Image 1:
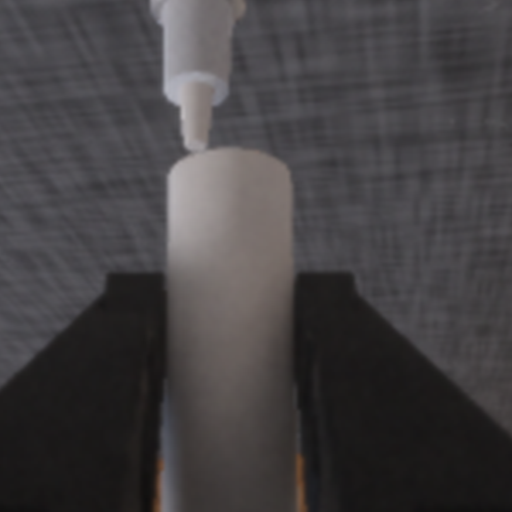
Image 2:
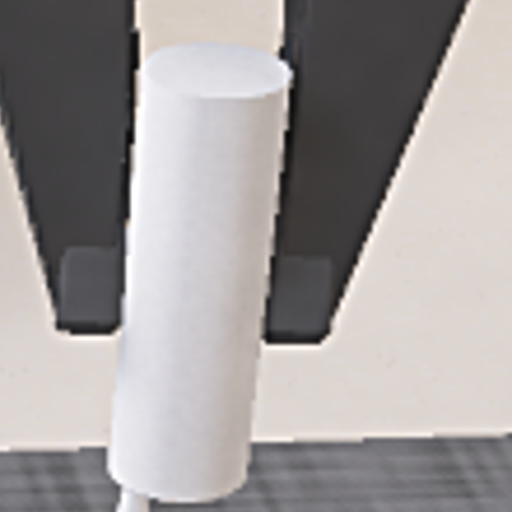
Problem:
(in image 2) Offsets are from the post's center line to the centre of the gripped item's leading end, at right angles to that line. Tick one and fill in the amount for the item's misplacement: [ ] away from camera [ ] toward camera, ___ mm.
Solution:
Toward camera, 1 mm
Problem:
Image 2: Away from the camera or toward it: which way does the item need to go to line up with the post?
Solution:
away
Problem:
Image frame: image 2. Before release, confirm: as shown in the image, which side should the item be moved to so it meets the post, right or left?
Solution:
Left
